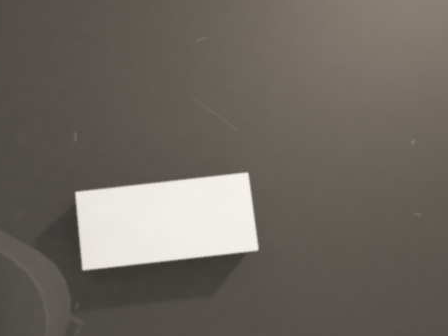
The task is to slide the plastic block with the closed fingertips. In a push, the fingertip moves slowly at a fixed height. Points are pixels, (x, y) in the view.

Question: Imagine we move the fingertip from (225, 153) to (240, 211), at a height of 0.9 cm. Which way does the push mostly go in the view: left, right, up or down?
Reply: down

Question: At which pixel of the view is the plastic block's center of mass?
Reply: (166, 221)

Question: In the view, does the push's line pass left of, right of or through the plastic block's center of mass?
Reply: Right of it

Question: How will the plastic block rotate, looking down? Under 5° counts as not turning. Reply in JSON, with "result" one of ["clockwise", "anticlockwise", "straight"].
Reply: {"result": "clockwise"}
